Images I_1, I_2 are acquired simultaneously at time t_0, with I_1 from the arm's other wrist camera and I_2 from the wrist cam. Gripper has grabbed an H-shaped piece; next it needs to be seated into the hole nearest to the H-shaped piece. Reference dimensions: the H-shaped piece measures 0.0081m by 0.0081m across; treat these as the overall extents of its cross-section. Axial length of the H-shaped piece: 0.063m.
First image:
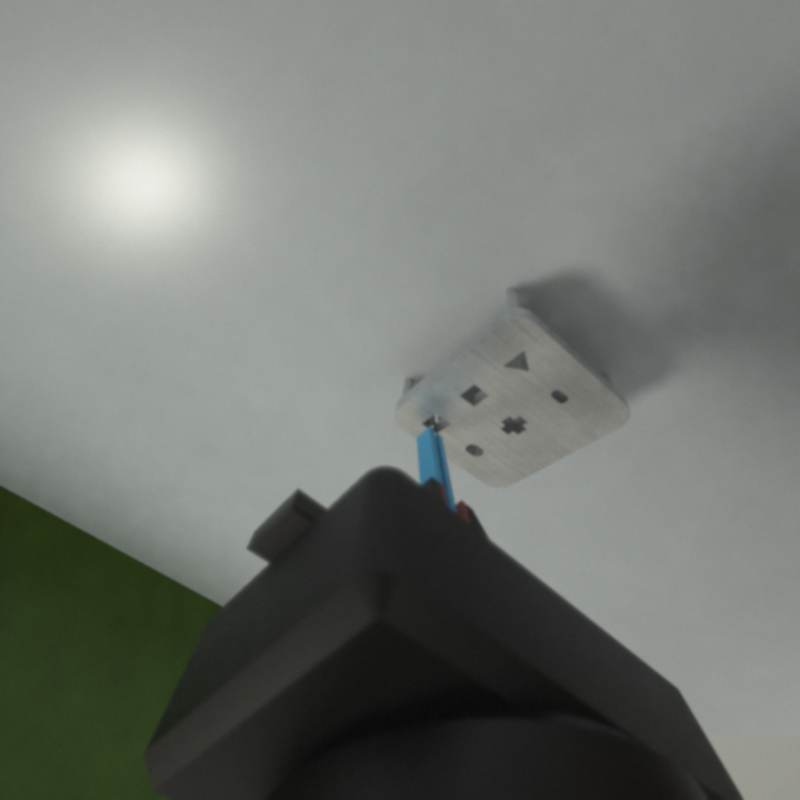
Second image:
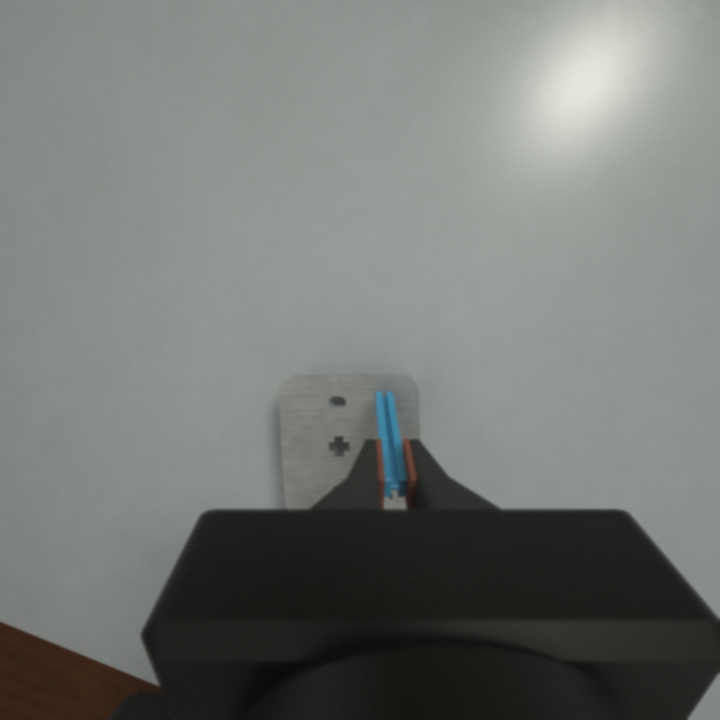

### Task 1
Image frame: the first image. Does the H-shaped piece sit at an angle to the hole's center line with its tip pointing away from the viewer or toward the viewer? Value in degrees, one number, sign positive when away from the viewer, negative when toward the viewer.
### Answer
18

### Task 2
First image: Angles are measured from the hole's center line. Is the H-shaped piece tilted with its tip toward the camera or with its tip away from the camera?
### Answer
It's tilted 18° with its tip away from the camera.

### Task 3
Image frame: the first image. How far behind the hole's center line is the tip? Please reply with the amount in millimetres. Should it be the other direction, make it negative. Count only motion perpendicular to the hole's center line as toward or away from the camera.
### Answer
2

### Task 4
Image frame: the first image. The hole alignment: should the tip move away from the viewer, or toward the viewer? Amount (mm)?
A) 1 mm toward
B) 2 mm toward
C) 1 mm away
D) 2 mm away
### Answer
B

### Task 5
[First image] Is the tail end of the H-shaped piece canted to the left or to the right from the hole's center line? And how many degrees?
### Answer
6 degrees right

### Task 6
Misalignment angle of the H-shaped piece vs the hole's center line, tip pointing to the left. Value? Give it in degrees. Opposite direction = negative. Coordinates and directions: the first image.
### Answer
6
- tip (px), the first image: (429, 437)
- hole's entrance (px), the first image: (436, 423)
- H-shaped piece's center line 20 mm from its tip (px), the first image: (432, 461)
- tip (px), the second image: (384, 398)
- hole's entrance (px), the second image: (384, 402)
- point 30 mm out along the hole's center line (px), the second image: (380, 416)
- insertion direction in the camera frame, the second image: [0.12, -0.10, 0.99]
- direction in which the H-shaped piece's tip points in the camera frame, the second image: [0.00, -0.40, 0.91]
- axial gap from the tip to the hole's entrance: 6 mm
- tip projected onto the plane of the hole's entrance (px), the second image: (384, 395)
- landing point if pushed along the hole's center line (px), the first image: (430, 427)

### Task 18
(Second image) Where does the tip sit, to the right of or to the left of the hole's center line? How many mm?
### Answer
0 mm
